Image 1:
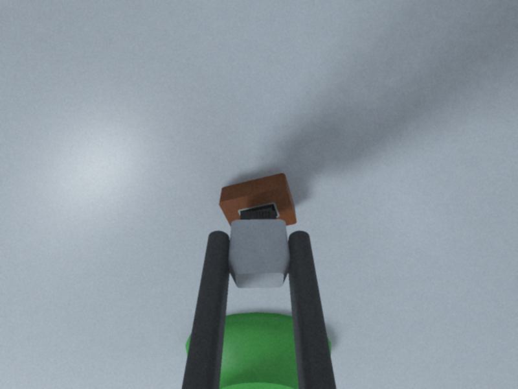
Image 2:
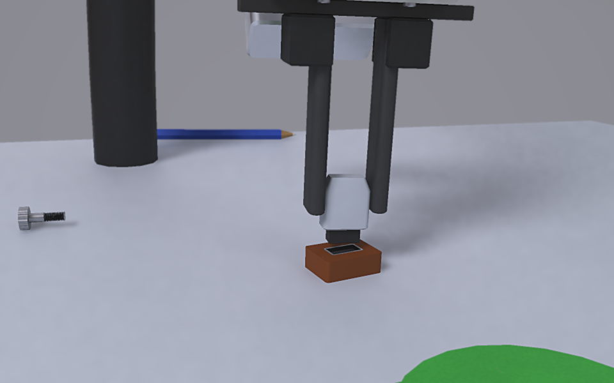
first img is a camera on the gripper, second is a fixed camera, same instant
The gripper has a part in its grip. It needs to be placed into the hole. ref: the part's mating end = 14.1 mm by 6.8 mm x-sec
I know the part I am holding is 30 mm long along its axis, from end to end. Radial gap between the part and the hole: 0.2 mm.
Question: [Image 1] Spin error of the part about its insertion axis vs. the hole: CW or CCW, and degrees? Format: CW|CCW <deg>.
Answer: CW 17
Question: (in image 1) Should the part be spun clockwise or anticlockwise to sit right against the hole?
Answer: anticlockwise
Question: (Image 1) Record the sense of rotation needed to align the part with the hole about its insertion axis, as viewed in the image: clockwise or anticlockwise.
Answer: anticlockwise
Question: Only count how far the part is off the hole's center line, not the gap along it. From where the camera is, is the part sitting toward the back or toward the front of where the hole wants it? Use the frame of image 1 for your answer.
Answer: front
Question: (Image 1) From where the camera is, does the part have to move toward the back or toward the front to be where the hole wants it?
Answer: back
